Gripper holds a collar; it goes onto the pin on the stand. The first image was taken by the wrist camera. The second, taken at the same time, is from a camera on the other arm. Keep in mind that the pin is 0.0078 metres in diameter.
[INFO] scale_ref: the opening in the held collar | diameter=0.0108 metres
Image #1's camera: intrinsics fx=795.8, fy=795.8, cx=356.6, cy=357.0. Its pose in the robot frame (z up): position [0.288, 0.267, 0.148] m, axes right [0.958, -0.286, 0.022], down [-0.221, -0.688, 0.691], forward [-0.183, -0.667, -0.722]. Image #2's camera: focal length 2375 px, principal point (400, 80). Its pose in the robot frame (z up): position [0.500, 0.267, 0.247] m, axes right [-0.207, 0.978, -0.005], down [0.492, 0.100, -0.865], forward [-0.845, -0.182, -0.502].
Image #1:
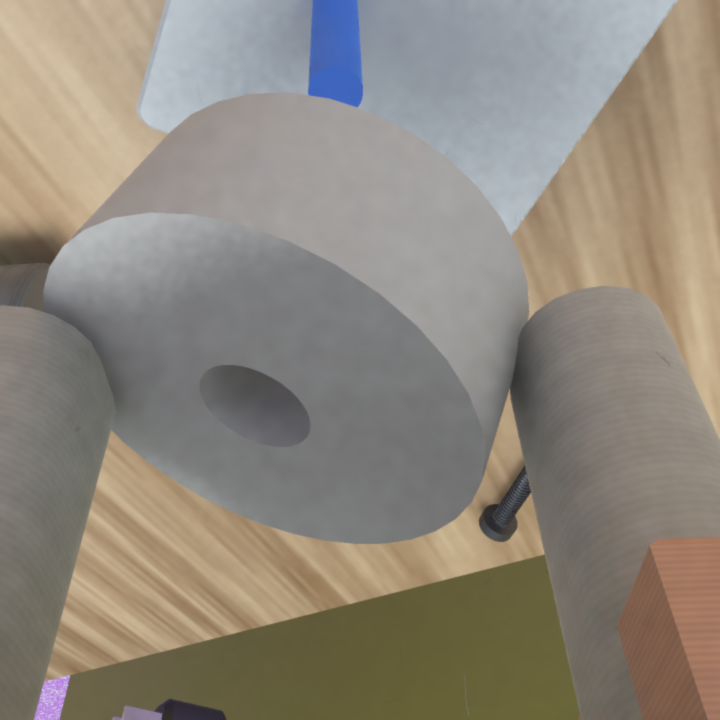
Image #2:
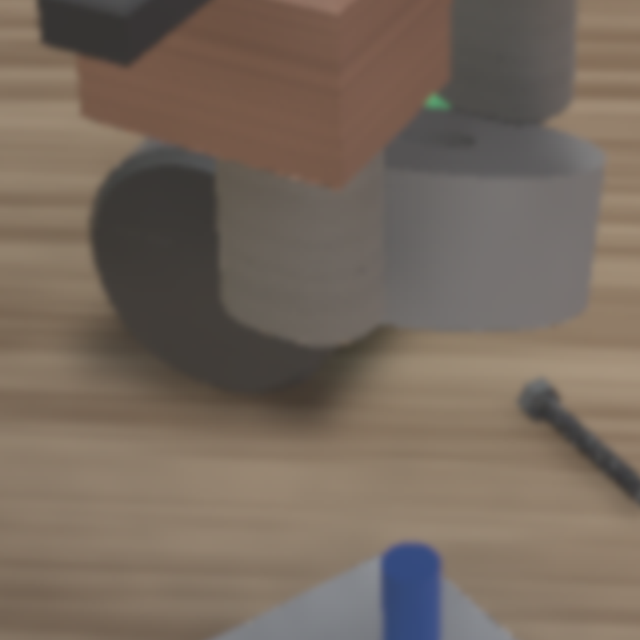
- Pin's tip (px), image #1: (335, 92)
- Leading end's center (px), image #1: (326, 279)
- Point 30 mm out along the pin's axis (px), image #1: (336, 210)
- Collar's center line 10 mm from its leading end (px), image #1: (288, 346)
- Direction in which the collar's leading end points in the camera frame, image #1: [0.34, -0.70, 0.63]
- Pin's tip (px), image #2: (410, 561)
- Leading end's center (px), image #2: (414, 282)
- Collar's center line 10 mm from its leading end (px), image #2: (423, 201)
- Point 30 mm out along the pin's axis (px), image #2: (410, 374)
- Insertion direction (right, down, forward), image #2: [0.00, 0.86, 0.50]
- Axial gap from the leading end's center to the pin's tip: 43.0 mm
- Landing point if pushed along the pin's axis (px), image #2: (415, 557)
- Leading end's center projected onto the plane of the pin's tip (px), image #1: (328, 91)
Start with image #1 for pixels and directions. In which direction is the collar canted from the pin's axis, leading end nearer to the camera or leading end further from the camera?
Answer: Nearer
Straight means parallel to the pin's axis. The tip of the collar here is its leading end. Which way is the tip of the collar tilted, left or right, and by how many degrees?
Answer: Right, 21 degrees
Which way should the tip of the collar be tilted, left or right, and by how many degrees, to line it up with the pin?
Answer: Left, 21 degrees
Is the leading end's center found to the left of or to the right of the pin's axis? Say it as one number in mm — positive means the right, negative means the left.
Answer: -1.0
